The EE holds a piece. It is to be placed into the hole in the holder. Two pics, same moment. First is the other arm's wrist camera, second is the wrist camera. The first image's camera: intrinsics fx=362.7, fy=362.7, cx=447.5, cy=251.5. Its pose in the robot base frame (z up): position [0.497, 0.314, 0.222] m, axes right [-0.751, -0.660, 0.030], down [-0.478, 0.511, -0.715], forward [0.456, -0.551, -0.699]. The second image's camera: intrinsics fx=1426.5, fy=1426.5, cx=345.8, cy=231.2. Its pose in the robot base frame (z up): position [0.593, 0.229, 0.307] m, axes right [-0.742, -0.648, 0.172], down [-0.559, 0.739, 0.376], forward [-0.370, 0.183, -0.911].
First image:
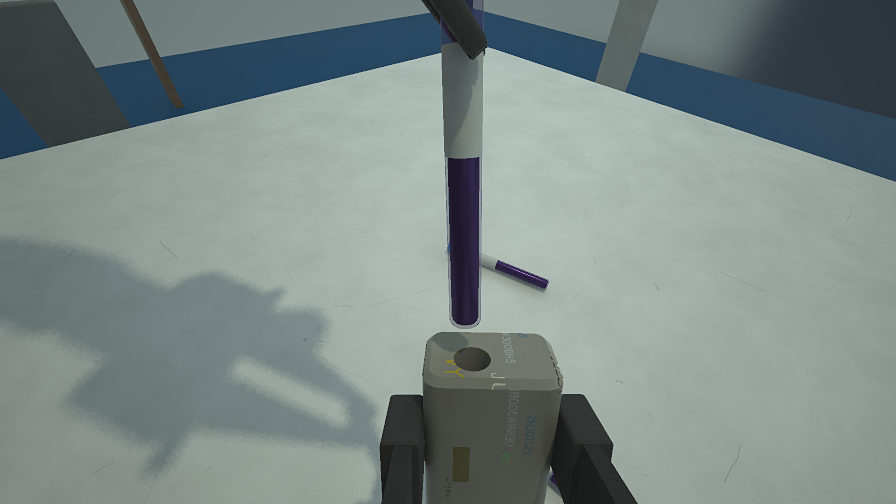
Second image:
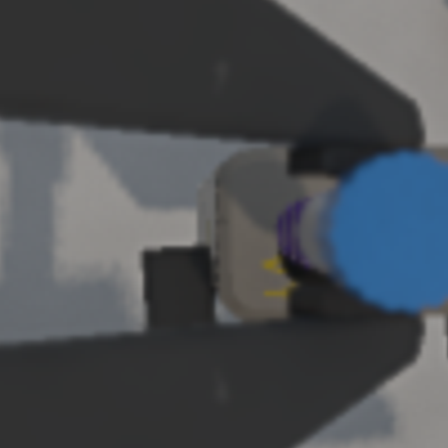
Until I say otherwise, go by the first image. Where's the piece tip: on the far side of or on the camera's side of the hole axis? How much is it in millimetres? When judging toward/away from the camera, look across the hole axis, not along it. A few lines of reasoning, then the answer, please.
Tip at (465, 321), hole at (472, 358)
Gap along the axis ≈ 10.1 mm
Pushed straight in, it lands at (464, 351)
Its miss has a component of 6.5 px away from the camera
Scale that way ≈ 2.31 px/mm
Offset = 6.5 / 2.31 = 2.8 mm
So: 2.8 mm to the far side
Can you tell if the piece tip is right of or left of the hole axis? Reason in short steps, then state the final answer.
Tip at (465, 321), hole at (472, 358)
Gap along the axis ≈ 10.1 mm
Pushed straight in, it lands at (464, 351)
Its miss has a component of 8.0 px left
Scale that way ≈ 3.61 px/mm
Offset = 8.0 / 3.61 = 2.2 mm
So: Left
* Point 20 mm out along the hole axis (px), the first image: (474, 294)
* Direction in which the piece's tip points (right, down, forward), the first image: [0.03, 0.93, 0.38]
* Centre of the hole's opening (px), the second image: (316, 252)
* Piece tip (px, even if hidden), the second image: (308, 231)
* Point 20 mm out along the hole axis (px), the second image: (334, 255)
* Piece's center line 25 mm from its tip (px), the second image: (325, 231)
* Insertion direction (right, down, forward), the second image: [-0.13, 0.00, 0.99]
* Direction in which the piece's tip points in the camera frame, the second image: [-0.10, 0.00, 0.99]
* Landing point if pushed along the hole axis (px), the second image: (300, 231)
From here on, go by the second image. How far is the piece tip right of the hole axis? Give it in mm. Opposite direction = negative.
-2.2
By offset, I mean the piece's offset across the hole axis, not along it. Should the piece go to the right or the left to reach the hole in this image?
The right
